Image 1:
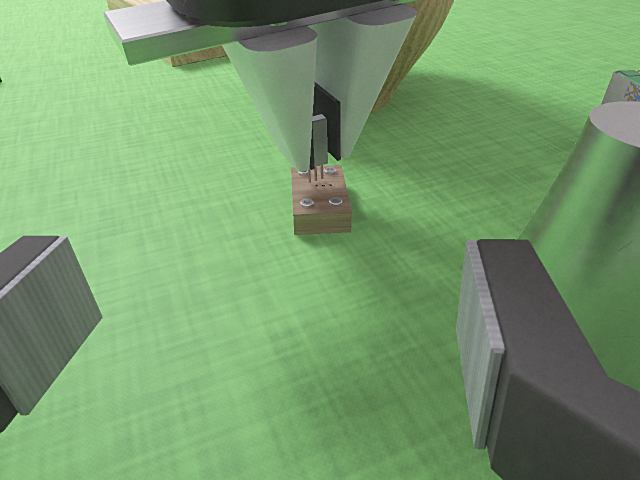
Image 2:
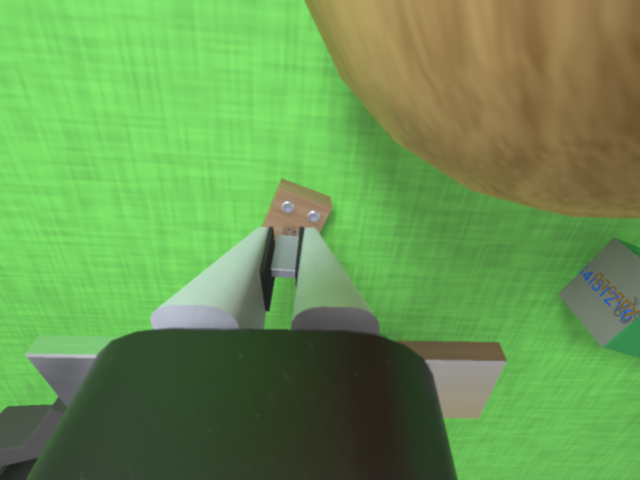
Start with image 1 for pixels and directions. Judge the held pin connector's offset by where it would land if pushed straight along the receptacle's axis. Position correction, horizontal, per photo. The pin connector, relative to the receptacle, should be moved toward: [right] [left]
Right
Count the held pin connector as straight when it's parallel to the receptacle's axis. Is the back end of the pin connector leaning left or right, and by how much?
Left, 1.6°
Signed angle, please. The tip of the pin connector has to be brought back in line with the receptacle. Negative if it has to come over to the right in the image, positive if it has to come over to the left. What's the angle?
1.6°
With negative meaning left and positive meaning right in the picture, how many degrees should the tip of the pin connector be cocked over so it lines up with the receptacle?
-1.6°
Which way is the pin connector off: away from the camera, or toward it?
away
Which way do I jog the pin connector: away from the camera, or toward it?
toward
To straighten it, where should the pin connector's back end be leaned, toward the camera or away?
It should be leaned away from the camera.
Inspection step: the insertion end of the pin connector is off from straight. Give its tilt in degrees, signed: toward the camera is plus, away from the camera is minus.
-5.2°
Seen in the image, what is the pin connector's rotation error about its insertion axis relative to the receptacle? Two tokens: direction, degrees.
anticlockwise 19.4
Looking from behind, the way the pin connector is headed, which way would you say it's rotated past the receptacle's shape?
Counterclockwise.
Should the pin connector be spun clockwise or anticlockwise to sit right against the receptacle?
clockwise
